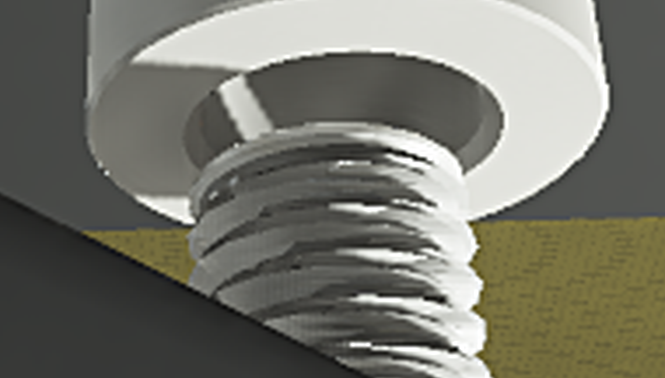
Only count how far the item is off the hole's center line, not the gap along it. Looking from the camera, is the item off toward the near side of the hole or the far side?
Far side

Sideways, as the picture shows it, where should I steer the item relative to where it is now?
Further right
